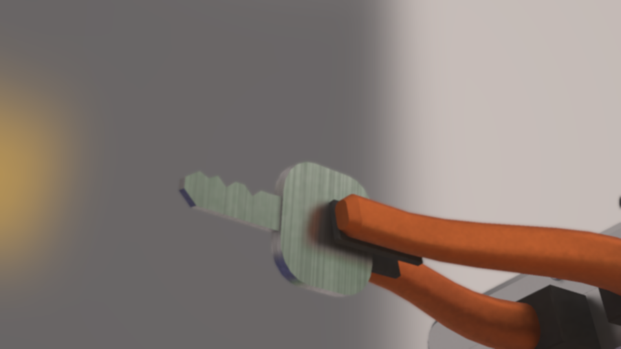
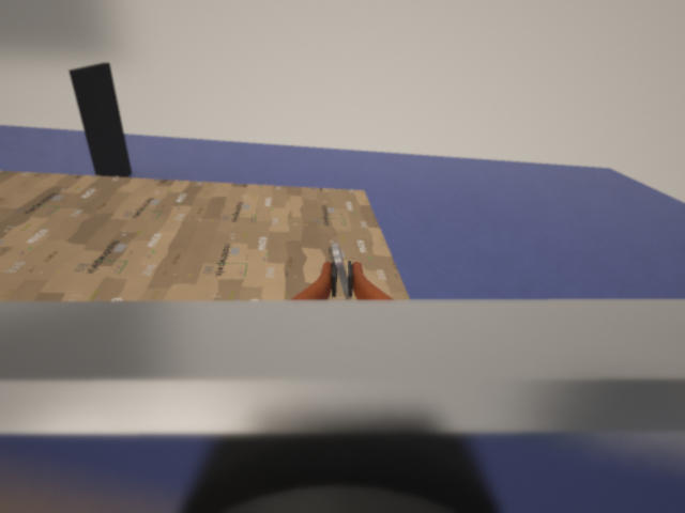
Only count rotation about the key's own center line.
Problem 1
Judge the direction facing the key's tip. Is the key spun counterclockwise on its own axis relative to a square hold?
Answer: no

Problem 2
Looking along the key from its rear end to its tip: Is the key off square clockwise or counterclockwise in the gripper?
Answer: counterclockwise
